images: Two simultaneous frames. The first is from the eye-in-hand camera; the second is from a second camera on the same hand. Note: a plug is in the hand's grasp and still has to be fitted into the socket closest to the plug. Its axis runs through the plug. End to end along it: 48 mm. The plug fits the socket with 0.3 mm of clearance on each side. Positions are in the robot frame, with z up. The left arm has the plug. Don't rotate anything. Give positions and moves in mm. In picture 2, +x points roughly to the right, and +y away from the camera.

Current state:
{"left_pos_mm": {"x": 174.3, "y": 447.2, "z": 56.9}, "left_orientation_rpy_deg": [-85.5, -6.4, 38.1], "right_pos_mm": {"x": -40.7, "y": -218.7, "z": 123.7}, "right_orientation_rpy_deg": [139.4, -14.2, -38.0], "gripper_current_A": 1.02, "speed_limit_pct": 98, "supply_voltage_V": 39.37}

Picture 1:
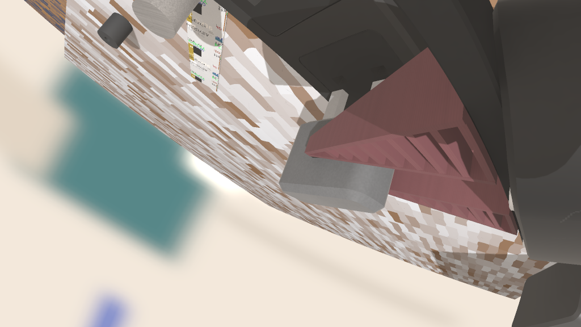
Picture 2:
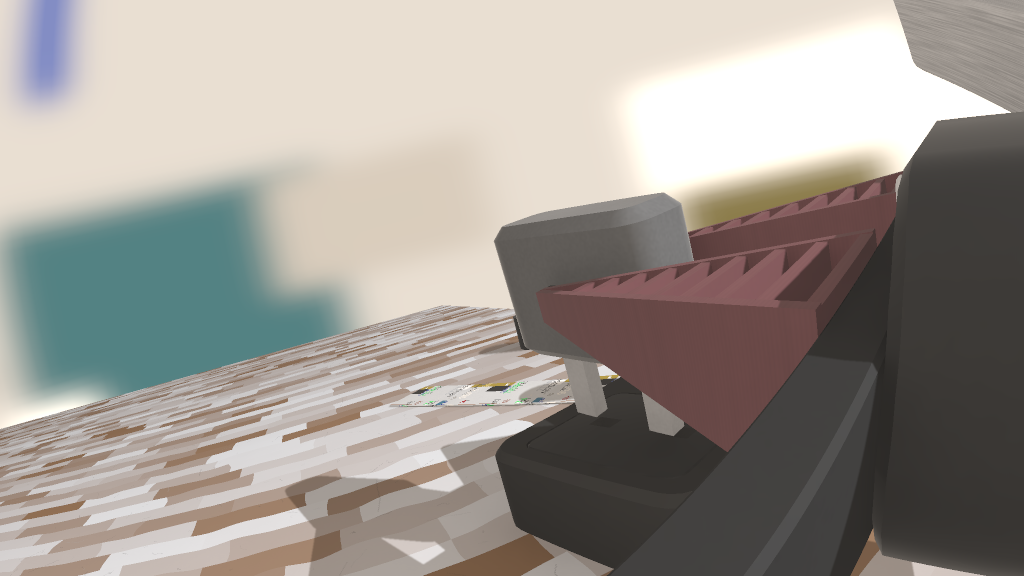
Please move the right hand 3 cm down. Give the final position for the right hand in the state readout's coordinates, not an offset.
{"x": -40.7, "y": -218.7, "z": 93.7}
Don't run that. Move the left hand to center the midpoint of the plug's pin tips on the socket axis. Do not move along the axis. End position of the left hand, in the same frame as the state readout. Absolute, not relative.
{"x": 177.1, "y": 449.2, "z": 56.9}
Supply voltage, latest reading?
39.37 V
